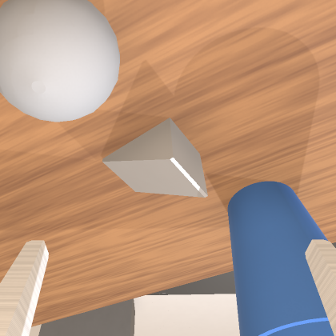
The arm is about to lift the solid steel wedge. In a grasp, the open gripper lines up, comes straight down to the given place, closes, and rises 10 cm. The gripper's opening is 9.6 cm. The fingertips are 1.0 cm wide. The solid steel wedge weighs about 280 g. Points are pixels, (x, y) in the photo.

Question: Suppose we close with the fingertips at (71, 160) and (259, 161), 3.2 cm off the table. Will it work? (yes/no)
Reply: no
